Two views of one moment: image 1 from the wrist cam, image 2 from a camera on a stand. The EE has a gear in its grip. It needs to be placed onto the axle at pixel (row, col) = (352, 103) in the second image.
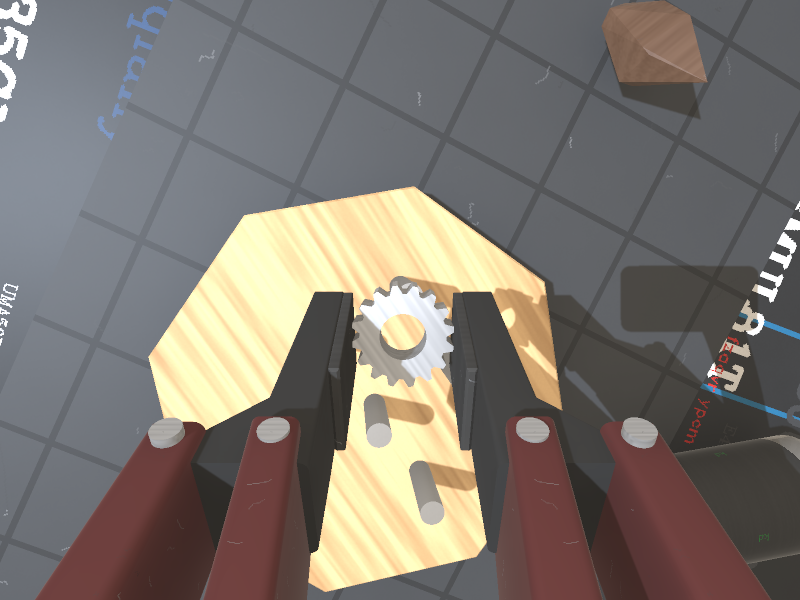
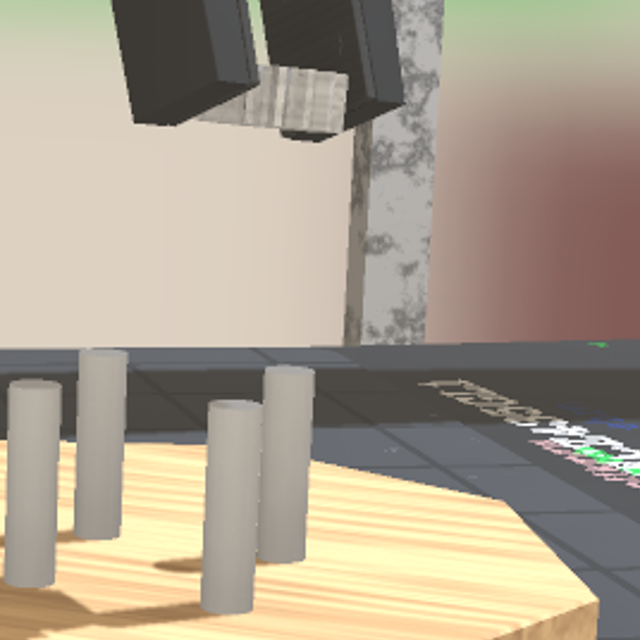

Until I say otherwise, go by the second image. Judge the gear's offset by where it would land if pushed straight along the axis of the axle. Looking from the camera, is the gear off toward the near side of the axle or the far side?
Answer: Near side
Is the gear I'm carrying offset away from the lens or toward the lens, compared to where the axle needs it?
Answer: It's offset toward the lens.
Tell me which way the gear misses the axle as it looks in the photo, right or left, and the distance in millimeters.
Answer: Right, 25.2 millimeters
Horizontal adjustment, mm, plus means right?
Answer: -25.2 mm
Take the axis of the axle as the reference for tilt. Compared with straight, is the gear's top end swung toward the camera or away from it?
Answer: The top end is swung away from the camera.
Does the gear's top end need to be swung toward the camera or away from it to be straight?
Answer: The top end needs to be swung toward the camera.
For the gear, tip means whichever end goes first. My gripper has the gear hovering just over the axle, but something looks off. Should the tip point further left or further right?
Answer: Further right.
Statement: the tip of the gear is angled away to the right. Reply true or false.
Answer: false
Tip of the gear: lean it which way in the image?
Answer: Right
